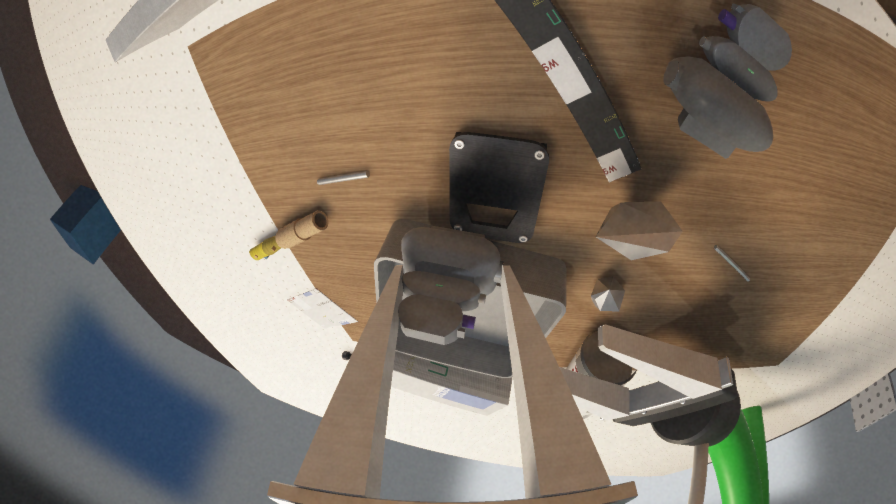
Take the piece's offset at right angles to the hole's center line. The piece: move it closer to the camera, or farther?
Closer
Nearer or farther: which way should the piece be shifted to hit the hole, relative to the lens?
Nearer
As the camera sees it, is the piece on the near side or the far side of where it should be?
the far side
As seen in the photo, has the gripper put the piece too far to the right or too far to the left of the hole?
It has put it too far to the left.
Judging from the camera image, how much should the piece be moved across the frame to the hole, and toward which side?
14.8 mm toward the right
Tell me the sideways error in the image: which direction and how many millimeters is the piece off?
Left, 14.8 mm
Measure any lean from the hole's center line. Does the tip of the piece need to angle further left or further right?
Further left
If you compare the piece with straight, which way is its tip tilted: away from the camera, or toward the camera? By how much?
Away from the camera, 2 degrees
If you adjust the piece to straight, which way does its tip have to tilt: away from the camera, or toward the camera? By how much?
Toward the camera, 2 degrees
